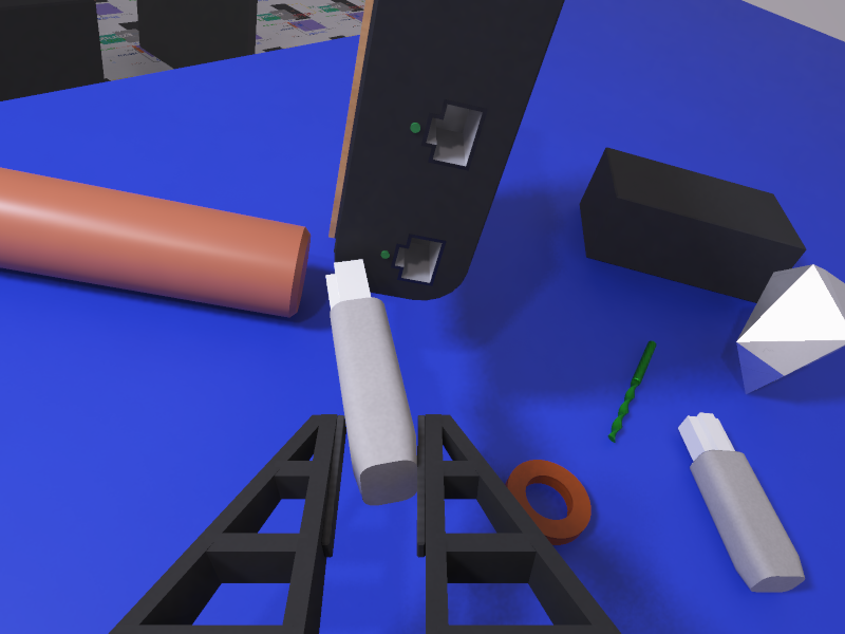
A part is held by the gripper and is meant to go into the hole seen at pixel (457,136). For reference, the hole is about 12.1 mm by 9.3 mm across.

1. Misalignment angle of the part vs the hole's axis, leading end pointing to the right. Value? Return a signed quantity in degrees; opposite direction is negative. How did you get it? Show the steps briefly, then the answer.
Leading end at (350, 279)
50 mm back along its center line: (385, 460)
If it were straight, that would be at (325, 458)
The difference has a component of 58.7 px to the right
At about 5.64 px/mm, that's 58.7 / 5.64 = 10.4 mm
Its tail end leans asin(10.4 / 50) = 12° that way, so its leading end points to the left
So: -12

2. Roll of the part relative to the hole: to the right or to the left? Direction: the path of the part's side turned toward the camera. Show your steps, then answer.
Across its leading end, its midline runs from (331, 281) to (368, 276)
Matched to the hole, that would run from (331, 278) to (368, 280)
So it's rolled about 13° to the left
So: Left

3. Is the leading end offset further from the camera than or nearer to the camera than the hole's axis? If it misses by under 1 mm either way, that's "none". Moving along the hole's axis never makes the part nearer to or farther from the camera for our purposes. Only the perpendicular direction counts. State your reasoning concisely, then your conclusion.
Leading end at (350, 279), hole at (457, 136)
Gap along the axis ≈ 2.6 mm
Pushed straight in, it lands at (351, 272)
Its miss has a component of 140.9 px further from the camera
Scale that way ≈ 3.88 px/mm
Offset = 140.9 / 3.88 = 36.3 mm
So: Further

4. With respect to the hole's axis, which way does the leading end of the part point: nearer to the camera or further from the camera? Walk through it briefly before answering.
If it were straight, the part would be seen about 40° from end-on
It's seen about 41° from end-on
Its tail end leans 41 - 40 = 1° further from the camera, so its leading end points nearer to the camera
So: Nearer

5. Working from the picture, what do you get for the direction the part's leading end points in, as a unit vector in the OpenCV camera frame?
[-0.21, -0.69, 0.69]

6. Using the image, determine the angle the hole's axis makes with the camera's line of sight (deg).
27
